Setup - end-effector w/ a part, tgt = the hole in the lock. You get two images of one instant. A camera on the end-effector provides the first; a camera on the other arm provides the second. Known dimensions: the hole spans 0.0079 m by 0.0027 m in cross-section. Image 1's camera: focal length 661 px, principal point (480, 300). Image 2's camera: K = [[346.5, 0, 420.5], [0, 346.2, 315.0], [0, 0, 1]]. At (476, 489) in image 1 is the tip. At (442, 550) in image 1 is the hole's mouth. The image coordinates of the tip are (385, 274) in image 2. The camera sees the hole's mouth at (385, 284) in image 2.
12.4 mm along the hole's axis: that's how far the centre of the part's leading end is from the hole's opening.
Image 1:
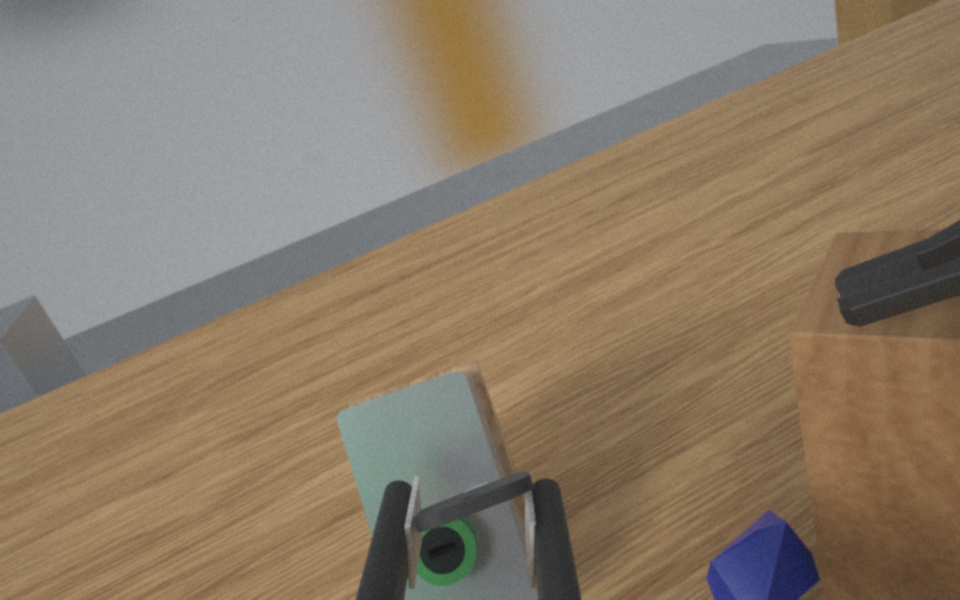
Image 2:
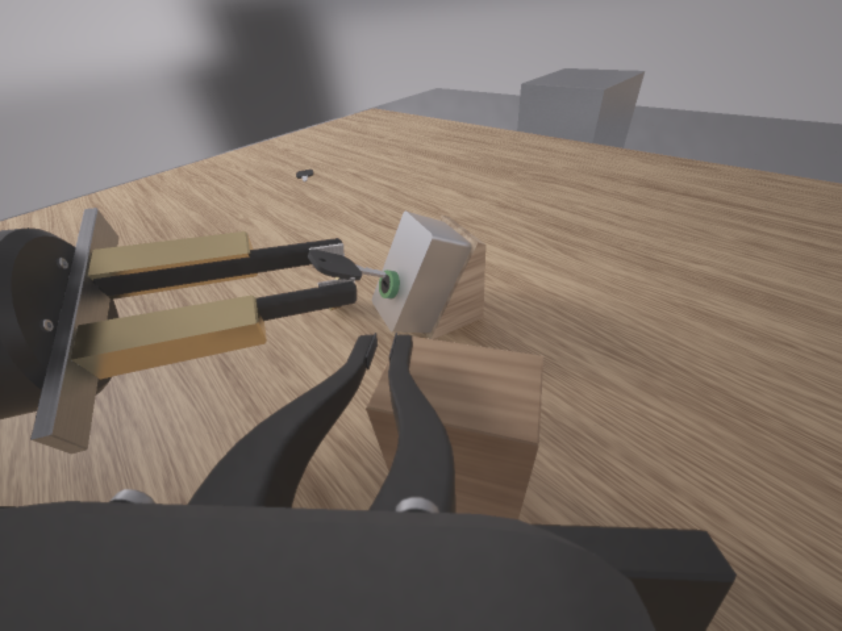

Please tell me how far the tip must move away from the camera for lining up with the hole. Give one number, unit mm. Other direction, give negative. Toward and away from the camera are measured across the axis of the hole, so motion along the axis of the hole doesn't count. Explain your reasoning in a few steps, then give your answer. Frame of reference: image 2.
Image 2: tip at (385, 274), hole at (385, 284)
Image 1: tip at (476, 489), hole at (442, 550)
Let g be the gap along the axis, d the offset away from image 2's camera, and s the offset downward in image 2
s ≈ -6.0 mm
In image 2 it looks 0.9 mm out along the axis: 0.88 g + 0.48 d + 0.01 s = 0.9
In image 1 it looks -17.4 mm out along the axis: 0.26 g + 0.89 d + 0.36 s = -17.4
Solving: g = 12.4 mm, d = -20.7 mm
So: 20.7

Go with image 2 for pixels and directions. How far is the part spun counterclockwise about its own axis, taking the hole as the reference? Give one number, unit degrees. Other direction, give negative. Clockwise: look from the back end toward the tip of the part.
1

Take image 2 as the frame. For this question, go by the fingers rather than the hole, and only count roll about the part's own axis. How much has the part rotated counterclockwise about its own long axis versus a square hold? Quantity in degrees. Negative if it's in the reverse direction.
19

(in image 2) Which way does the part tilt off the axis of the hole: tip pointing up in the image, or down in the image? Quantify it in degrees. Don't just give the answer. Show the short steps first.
Tip at (385, 274)
30 mm back along its center line: (340, 265)
If it were straight, that would be at (337, 267)
The difference has a component of 2.0 px up in the image
At about 1.82 px/mm, that's 2.0 / 1.82 = 1.1 mm
Its back end leans asin(1.1 / 30) = 2° that way, so its tip points down in the image
So: down, 2°

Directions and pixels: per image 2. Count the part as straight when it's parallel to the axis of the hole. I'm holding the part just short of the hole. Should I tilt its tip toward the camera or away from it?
Toward the camera.

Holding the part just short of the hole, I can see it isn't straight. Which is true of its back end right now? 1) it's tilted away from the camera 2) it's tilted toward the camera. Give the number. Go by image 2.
2
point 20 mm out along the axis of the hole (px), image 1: (433, 570)
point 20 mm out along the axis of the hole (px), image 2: (358, 280)
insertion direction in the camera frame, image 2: [0.82, 0.06, 0.58]
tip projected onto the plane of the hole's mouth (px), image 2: (402, 276)
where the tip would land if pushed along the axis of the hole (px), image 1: (478, 481)

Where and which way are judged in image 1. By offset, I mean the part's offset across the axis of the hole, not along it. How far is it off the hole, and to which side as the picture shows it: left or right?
10.3 mm to the right

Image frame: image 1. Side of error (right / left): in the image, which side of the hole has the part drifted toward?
Right
